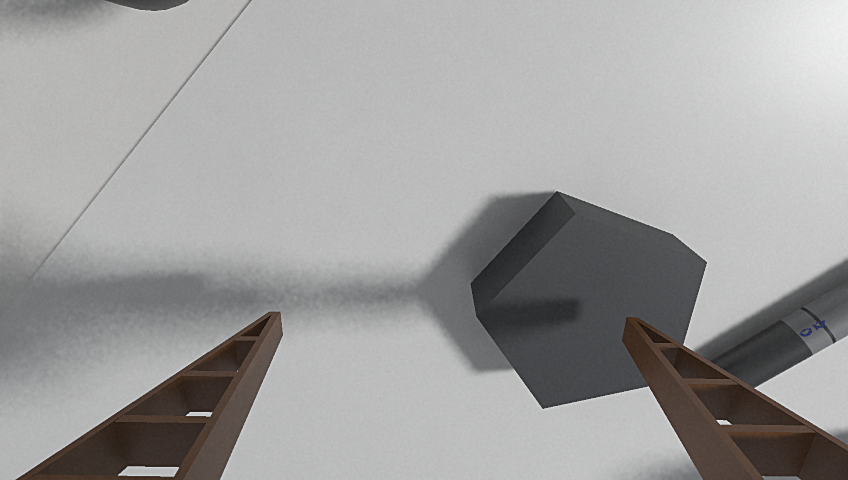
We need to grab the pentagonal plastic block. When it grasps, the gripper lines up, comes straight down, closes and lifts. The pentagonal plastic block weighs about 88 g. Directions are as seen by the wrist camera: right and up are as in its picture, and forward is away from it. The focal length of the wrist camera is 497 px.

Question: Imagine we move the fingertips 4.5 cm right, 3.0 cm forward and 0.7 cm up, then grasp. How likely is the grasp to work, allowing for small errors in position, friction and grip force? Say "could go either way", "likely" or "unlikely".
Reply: likely
